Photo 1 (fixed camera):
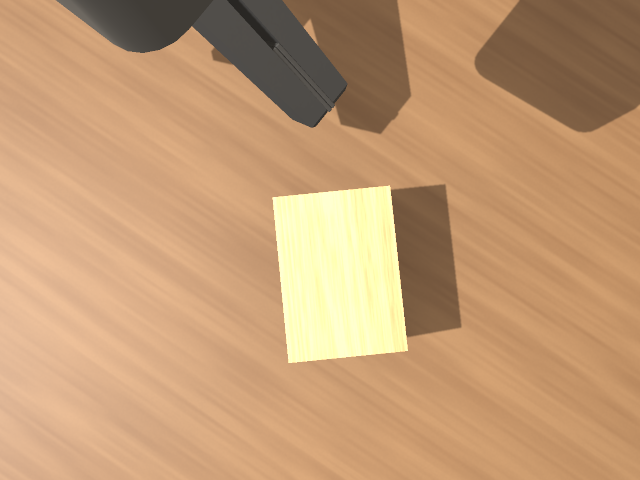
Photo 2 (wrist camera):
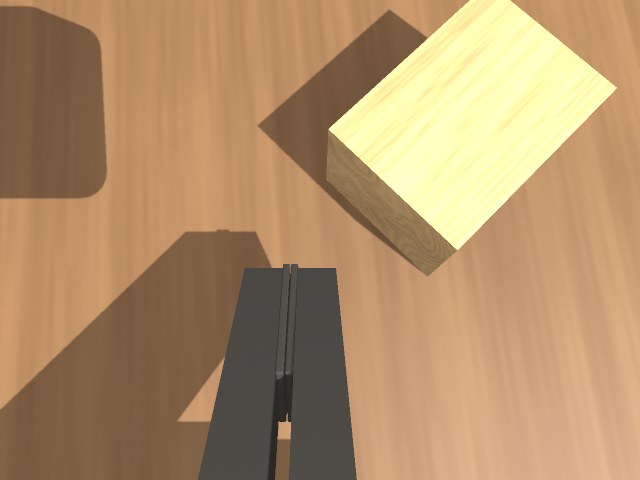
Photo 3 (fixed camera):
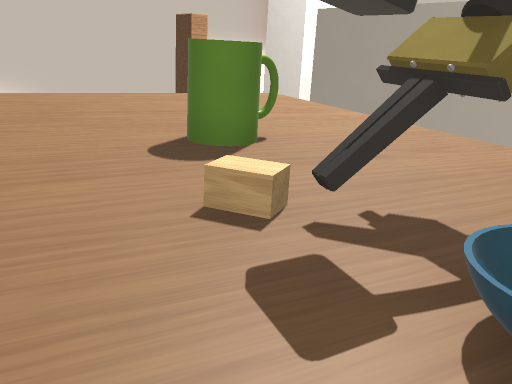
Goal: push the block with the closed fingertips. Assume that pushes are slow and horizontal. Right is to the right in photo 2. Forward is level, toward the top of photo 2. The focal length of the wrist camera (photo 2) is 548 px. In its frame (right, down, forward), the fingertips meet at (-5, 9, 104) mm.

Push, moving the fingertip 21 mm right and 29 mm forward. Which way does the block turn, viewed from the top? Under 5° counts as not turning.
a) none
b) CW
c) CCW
b

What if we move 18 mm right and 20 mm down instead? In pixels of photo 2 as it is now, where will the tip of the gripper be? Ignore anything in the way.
(375, 299)

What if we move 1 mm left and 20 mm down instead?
(292, 301)

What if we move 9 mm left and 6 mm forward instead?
(247, 258)
